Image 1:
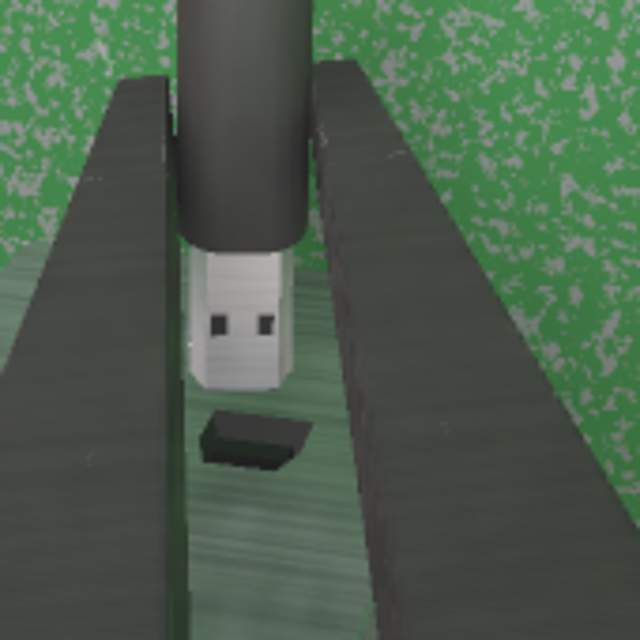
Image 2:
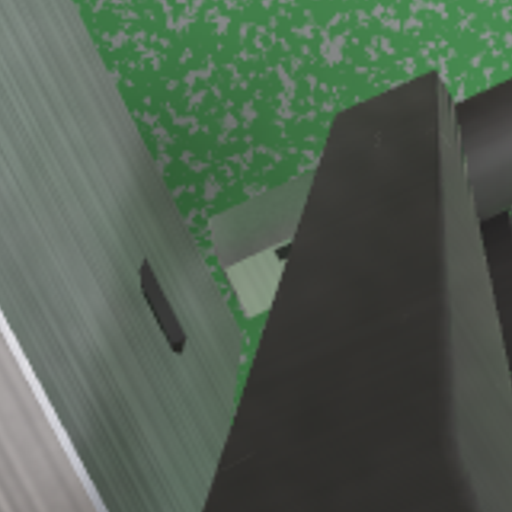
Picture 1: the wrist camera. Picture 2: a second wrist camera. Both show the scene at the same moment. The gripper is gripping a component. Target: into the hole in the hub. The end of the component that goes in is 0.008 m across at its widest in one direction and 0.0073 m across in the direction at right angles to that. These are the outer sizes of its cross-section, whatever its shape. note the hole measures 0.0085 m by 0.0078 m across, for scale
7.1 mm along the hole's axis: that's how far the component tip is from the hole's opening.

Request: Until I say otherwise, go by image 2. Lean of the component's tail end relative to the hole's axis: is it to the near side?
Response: No

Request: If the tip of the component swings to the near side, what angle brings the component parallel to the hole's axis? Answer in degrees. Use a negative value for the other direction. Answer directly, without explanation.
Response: -2

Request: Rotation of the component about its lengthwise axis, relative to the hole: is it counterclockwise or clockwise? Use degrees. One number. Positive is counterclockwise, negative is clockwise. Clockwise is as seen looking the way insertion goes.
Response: 18

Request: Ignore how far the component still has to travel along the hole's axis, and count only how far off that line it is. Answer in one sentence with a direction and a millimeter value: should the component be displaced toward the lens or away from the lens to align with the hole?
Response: It should be displaced 1.3 mm away from the lens.

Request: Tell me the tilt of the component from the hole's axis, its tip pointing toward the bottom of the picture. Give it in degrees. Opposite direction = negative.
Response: -1
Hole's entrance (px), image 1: [251, 440]
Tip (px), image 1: [239, 368]
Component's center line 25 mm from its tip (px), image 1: [243, 70]
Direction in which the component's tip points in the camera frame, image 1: [-0.02, 0.97, 0.26]
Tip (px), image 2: [230, 273]
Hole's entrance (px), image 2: [161, 309]
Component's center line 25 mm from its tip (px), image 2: [484, 155]
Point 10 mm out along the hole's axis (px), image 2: [262, 260]
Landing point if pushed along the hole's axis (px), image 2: [157, 308]
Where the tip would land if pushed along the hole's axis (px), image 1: [241, 447]

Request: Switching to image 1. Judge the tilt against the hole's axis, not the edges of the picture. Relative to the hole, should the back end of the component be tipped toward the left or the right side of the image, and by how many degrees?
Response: Toward the left side, 2 degrees

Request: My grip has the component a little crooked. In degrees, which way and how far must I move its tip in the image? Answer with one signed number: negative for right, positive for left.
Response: -2°
